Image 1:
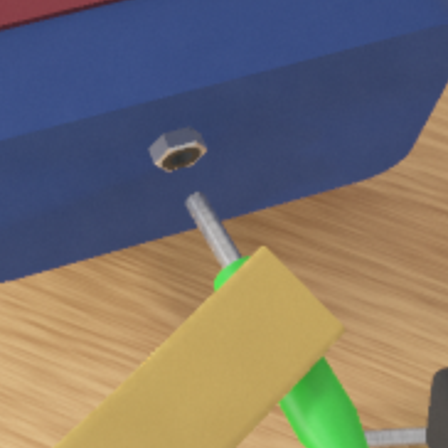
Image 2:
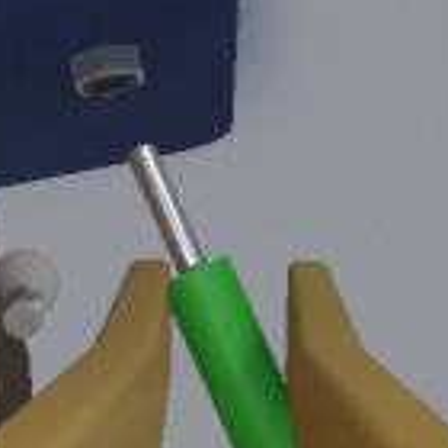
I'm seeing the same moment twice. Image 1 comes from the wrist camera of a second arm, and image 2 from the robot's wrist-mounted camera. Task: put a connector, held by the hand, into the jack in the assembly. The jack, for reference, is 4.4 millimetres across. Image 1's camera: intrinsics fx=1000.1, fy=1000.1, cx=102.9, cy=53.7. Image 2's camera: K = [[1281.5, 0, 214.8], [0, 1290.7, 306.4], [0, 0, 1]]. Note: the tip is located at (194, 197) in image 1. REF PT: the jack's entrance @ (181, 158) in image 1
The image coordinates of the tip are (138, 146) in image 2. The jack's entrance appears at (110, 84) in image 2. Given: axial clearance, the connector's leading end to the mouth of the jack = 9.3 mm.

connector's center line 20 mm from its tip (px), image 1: (245, 284)
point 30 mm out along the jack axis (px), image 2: (152, 303)
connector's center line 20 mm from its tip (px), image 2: (200, 284)
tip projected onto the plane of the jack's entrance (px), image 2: (125, 79)
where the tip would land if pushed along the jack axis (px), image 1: (177, 154)
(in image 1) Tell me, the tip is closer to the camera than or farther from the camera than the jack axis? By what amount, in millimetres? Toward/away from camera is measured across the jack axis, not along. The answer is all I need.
2 mm closer
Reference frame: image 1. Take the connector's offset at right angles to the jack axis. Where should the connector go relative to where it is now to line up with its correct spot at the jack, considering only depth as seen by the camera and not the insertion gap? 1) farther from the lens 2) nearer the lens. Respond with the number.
1
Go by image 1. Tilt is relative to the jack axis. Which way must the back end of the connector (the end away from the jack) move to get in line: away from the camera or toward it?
Away from the camera
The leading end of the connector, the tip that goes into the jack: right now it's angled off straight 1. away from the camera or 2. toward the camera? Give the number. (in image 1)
1
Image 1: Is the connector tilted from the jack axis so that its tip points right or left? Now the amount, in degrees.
8° left
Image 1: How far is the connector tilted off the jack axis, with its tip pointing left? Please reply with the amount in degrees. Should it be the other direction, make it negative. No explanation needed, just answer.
8
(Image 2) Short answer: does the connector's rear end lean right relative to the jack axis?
yes
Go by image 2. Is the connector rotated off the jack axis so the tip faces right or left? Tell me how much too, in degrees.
13° left
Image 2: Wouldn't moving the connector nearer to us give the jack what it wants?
No
